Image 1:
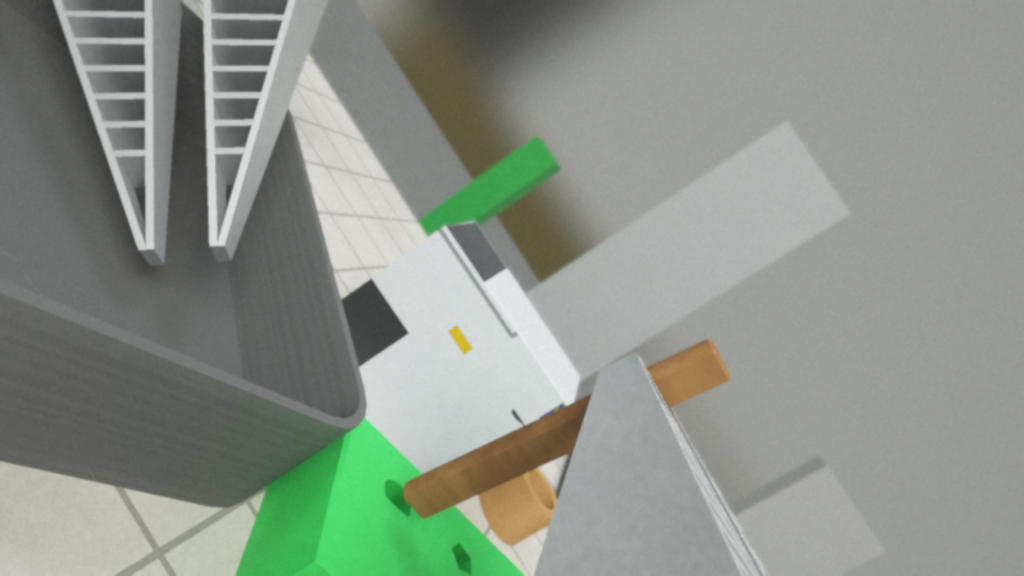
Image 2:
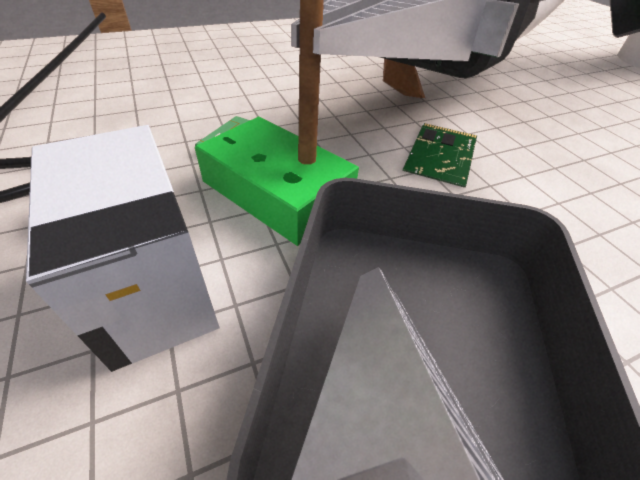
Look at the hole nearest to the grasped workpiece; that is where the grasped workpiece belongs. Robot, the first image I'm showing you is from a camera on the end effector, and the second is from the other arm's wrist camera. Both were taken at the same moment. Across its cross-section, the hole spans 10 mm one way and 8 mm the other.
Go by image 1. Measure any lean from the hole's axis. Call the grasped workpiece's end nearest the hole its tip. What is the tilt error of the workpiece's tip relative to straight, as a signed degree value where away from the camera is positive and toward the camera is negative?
+2°
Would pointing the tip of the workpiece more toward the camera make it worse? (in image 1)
No
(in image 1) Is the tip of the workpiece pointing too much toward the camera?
No
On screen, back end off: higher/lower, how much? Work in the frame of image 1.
Lower, 6°
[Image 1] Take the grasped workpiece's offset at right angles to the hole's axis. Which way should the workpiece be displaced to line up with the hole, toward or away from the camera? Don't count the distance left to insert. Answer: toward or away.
away
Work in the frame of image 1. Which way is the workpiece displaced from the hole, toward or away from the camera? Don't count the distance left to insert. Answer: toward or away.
toward
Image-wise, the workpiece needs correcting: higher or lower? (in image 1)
Higher
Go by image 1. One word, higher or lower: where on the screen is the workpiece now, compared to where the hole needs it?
lower
